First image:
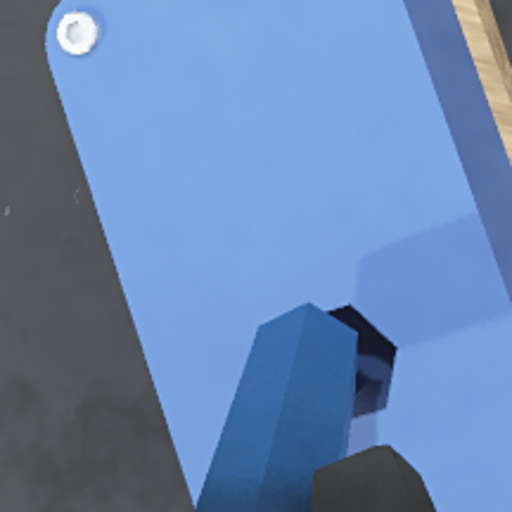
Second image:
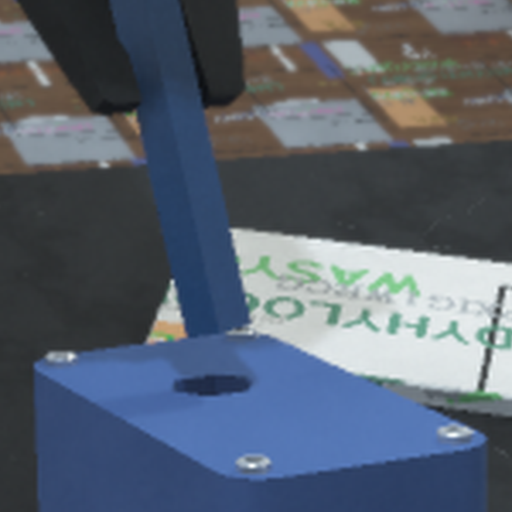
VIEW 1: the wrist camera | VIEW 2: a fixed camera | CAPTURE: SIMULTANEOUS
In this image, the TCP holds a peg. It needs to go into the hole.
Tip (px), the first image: (307, 356)
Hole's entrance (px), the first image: (339, 365)
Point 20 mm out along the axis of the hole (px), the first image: (292, 411)
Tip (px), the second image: (218, 329)
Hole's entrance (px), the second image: (211, 384)
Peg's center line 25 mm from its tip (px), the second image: (185, 184)
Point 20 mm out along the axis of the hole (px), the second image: (208, 270)
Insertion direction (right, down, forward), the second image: [0.08, 0.97, 0.24]
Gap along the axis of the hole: 10.6 mm
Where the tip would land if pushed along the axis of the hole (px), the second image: (219, 389)
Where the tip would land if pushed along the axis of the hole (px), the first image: (330, 335)
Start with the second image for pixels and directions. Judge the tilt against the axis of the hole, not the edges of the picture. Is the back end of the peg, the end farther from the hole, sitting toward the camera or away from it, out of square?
Away from it
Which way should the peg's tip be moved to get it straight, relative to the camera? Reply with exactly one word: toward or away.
away
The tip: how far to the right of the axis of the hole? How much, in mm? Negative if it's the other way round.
1.3
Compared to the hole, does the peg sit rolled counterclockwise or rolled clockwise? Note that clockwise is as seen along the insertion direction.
Counterclockwise
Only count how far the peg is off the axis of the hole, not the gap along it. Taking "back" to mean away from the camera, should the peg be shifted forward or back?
back
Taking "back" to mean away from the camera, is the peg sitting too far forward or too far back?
too far forward
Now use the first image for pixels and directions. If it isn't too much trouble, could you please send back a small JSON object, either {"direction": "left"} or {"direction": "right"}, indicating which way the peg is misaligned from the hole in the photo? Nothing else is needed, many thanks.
{"direction": "left"}
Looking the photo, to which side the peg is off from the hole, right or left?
Left
